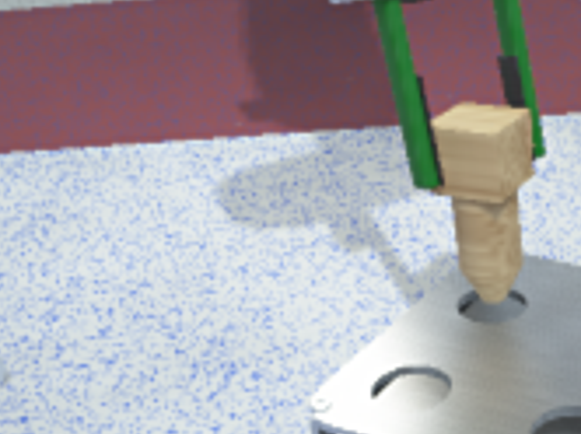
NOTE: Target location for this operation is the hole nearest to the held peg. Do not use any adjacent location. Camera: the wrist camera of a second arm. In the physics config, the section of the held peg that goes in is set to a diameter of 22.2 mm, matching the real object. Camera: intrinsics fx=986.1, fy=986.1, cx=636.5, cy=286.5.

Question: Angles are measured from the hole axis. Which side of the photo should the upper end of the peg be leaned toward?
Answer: The right.
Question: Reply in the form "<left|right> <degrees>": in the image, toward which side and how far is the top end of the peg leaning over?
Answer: left 3
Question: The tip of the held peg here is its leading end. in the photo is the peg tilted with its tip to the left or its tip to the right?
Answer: right
